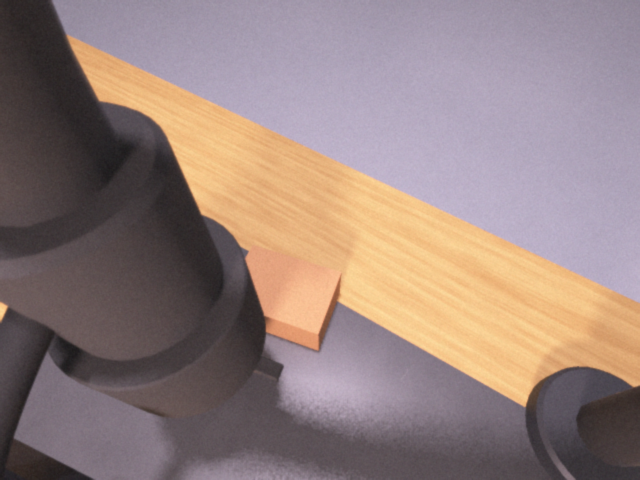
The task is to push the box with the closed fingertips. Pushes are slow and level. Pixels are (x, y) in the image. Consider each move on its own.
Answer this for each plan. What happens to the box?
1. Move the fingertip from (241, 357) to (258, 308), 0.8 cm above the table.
It slides, and turns clockwise by about 10° (seen from above).
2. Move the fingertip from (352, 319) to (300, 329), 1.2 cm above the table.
It slides, and turns clockwise by about 20° (seen from above).
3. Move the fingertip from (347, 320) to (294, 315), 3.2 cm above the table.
It slides, and turns clockwise by about 15° (seen from above).
